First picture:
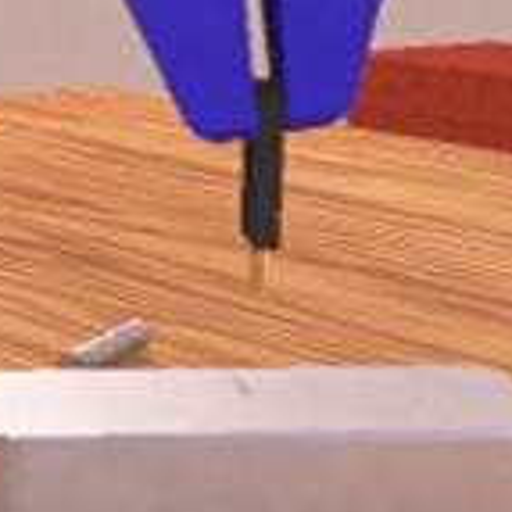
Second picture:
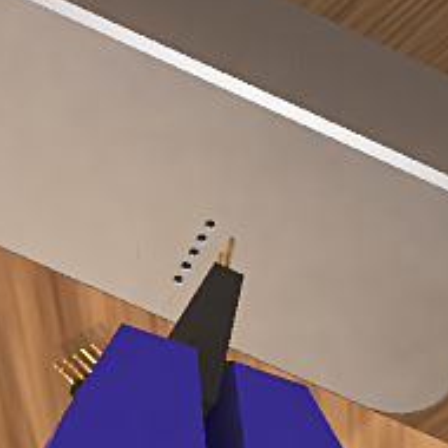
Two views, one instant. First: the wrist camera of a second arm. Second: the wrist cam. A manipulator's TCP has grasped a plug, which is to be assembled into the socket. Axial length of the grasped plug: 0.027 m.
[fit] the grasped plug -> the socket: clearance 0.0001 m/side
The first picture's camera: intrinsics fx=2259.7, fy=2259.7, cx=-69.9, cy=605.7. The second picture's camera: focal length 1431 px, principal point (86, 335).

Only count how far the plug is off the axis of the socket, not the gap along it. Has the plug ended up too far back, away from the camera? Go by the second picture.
No
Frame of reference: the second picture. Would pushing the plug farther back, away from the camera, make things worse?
No
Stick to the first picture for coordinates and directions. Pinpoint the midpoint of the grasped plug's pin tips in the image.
(257, 291)
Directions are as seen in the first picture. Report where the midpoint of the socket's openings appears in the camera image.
(241, 388)
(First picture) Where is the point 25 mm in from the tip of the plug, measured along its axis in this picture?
(265, 100)
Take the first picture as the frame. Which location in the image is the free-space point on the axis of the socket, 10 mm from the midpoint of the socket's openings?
(244, 318)
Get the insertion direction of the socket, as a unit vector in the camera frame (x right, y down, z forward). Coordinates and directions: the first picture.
[0.01, 0.94, 0.33]
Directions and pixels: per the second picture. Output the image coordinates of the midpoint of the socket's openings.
(194, 252)
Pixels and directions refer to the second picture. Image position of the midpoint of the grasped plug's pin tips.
(212, 271)
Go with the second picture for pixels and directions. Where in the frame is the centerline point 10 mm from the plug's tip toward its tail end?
(198, 326)
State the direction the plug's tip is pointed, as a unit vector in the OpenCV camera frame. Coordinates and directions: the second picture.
[0.21, -0.64, 0.73]
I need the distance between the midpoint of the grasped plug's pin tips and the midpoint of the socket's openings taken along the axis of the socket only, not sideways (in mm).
16.0 mm
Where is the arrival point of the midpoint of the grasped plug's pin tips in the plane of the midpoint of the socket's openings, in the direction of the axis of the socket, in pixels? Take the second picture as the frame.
(231, 191)
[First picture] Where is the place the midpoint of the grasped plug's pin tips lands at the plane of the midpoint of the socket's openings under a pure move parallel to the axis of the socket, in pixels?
(252, 407)
